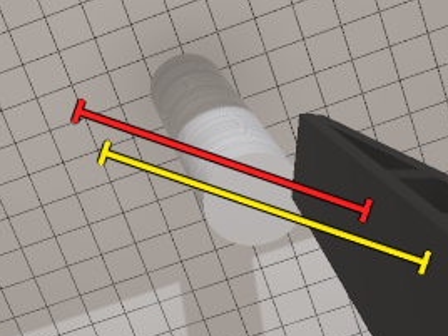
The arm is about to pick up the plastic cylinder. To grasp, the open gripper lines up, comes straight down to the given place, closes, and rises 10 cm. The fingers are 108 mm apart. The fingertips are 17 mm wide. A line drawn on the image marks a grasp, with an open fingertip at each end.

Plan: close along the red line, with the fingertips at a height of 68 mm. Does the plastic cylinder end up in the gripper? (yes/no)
yes
